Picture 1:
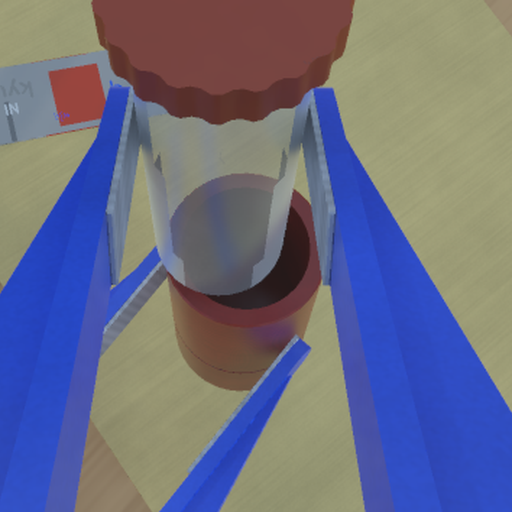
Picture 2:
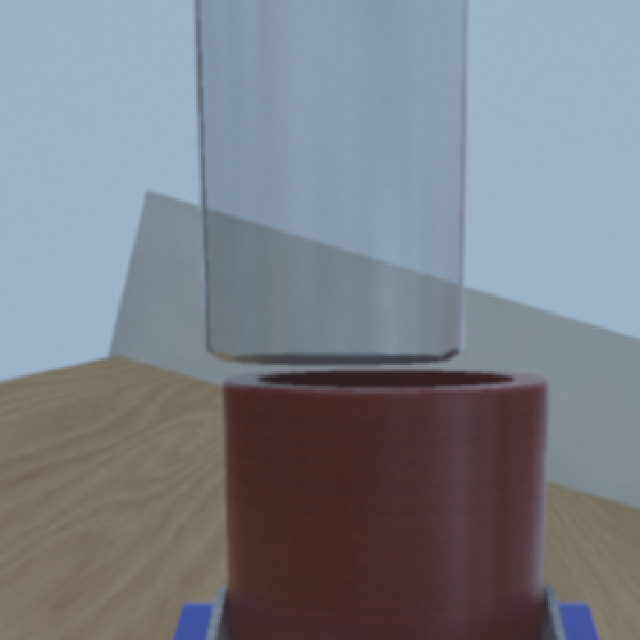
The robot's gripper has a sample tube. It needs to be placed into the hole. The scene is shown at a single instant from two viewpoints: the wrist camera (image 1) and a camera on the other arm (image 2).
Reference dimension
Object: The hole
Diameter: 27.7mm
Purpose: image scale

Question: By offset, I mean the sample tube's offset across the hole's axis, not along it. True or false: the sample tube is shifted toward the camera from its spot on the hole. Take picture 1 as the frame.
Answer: False
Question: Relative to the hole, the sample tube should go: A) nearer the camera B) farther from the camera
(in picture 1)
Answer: A
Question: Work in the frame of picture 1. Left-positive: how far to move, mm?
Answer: -5.8 mm
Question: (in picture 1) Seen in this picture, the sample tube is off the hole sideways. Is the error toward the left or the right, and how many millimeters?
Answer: Toward the left, 5.8 mm
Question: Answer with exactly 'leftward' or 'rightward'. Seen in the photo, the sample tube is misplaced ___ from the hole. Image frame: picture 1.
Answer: leftward
